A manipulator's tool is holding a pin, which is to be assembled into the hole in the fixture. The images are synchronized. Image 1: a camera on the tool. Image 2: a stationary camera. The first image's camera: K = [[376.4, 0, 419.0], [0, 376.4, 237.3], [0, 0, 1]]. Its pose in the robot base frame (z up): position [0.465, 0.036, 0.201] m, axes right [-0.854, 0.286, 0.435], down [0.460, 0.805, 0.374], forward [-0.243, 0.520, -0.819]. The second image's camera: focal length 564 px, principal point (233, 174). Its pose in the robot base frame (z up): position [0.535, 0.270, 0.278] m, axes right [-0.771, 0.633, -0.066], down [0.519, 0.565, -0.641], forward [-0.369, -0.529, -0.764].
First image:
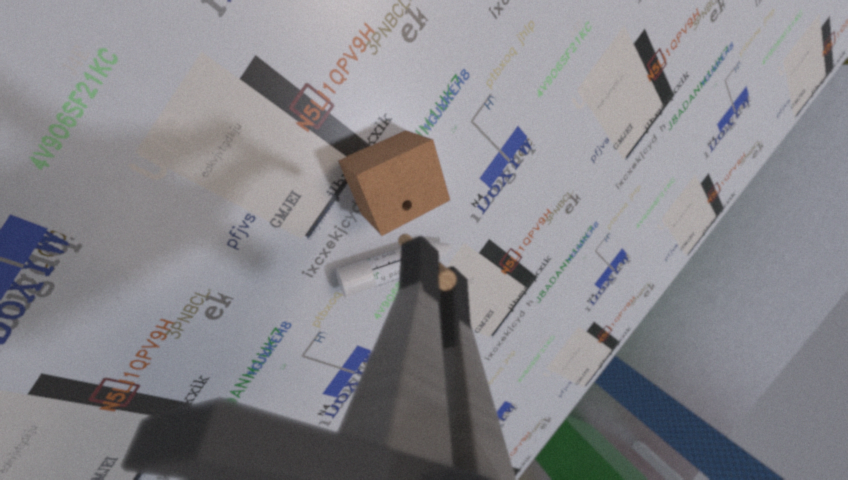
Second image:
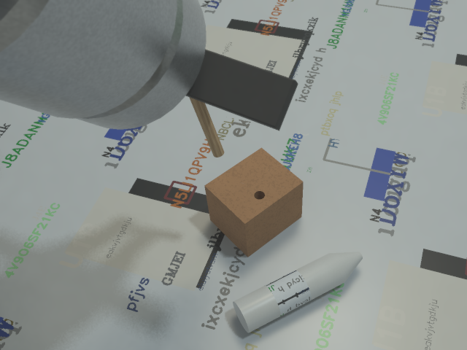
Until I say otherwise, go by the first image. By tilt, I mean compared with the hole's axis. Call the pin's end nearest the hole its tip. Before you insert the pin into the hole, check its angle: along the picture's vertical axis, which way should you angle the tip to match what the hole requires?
Up
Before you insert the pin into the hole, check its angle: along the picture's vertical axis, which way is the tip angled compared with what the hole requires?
Down
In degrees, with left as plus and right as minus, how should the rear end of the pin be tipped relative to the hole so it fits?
-9°
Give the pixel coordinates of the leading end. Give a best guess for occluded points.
(404, 240)
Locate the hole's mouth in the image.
(407, 205)
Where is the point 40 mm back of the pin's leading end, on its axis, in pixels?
(436, 271)
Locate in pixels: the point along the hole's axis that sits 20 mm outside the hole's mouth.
(424, 218)
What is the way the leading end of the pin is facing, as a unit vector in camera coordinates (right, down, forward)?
[-0.28, -0.23, 0.93]
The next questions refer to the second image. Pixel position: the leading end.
(218, 153)
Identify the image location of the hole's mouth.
(259, 195)
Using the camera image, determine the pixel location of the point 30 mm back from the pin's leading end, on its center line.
(199, 105)
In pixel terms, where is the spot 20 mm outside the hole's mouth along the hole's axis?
(258, 171)
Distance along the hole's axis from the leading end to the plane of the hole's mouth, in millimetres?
41.5 mm
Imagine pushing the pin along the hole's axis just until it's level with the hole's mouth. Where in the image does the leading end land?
(225, 204)
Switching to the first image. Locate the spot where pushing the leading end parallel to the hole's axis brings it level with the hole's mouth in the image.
(370, 208)
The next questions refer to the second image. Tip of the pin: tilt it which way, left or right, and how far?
12° to the left
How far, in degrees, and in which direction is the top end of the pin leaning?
12° to the left
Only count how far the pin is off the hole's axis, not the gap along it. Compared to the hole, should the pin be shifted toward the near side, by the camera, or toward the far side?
Toward the far side, 4.3 mm.
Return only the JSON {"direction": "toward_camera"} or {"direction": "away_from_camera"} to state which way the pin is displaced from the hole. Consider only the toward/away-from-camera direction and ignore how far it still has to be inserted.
{"direction": "toward_camera"}
